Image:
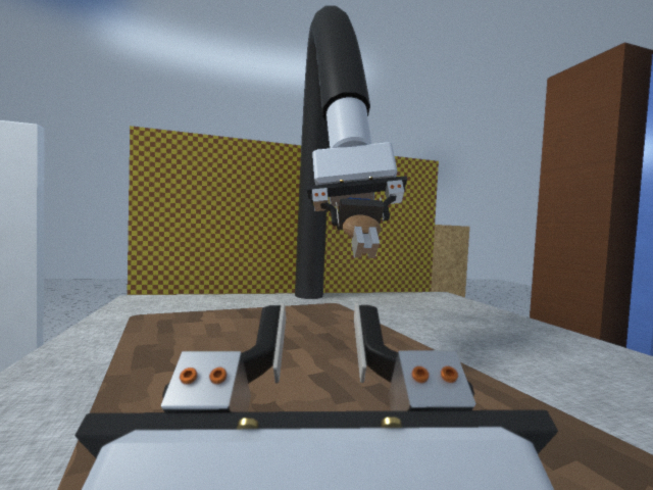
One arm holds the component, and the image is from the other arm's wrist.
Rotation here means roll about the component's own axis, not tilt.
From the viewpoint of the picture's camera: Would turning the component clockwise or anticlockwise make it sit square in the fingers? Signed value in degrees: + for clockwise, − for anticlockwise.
-11
